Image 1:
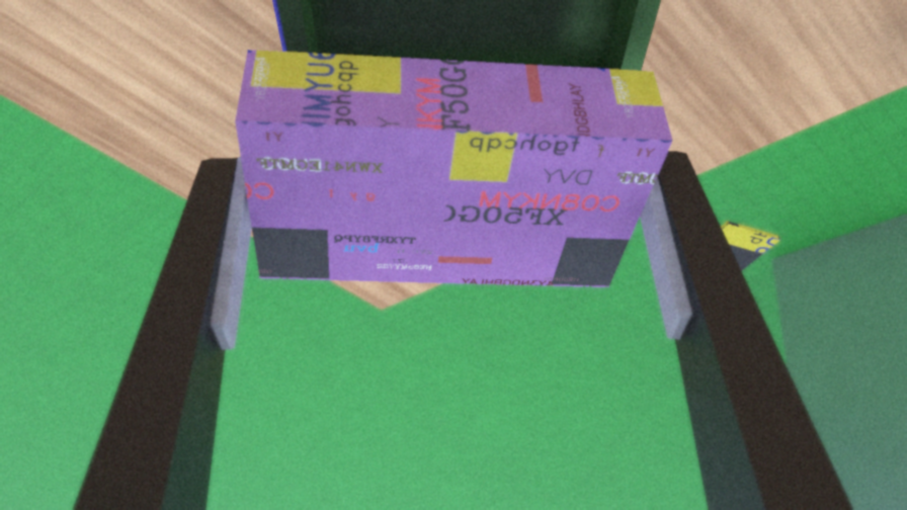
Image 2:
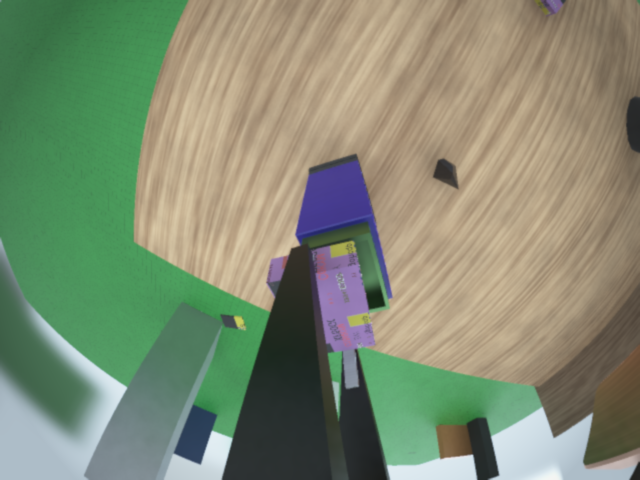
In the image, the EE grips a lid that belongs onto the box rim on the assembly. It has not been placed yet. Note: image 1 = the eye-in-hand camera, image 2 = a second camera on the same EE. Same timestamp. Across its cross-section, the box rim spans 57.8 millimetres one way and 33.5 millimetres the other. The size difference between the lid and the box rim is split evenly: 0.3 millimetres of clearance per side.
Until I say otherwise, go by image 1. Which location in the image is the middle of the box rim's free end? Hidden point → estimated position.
[468, 58]
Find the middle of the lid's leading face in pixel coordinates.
[444, 146]
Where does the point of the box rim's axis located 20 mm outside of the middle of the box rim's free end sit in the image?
[474, 153]
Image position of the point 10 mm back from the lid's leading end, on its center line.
[446, 191]
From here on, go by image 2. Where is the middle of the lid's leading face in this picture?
[328, 296]
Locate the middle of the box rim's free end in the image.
[350, 283]
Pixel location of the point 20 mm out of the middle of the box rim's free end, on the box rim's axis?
[352, 314]
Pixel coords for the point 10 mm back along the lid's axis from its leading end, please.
[329, 311]
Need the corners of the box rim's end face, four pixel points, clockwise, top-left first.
[300, 250], [370, 232], [390, 308], [336, 319]
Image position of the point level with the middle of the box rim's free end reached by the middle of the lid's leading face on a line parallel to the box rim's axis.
[328, 283]
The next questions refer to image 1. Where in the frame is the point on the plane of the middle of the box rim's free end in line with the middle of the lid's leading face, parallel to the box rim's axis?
[443, 106]
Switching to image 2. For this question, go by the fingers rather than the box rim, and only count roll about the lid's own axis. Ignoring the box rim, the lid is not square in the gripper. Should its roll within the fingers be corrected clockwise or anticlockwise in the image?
Anticlockwise
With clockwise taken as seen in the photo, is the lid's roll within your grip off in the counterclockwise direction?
No
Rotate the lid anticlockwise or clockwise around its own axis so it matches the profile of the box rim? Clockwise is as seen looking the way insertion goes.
anticlockwise
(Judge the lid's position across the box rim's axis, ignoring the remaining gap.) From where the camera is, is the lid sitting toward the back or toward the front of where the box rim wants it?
front
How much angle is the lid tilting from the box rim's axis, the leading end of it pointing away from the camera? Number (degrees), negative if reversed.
1.0
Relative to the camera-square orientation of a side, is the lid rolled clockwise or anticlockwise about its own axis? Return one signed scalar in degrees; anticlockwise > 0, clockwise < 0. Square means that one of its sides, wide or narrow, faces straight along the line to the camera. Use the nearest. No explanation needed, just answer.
11.6
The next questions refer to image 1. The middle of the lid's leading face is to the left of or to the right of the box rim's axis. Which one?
left
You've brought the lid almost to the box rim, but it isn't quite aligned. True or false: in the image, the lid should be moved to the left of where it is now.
False
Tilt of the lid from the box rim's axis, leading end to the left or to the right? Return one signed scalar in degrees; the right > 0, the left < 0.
-0.3
